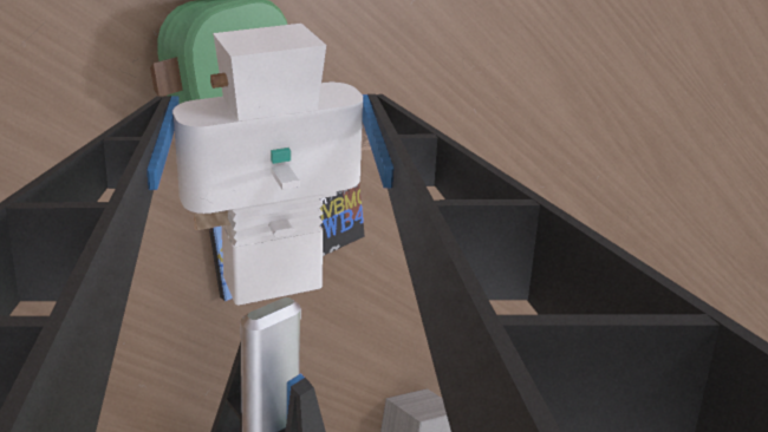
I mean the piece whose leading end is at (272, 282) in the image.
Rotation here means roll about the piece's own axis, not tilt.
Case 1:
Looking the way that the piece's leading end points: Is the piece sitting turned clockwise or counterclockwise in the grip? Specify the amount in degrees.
Counterclockwise, 17°
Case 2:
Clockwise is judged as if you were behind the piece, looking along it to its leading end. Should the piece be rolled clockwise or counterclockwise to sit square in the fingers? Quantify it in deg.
Clockwise, 17°
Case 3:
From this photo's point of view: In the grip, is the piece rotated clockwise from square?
No
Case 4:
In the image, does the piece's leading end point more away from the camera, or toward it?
Away
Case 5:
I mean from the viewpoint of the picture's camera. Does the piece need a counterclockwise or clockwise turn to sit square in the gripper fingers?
Clockwise
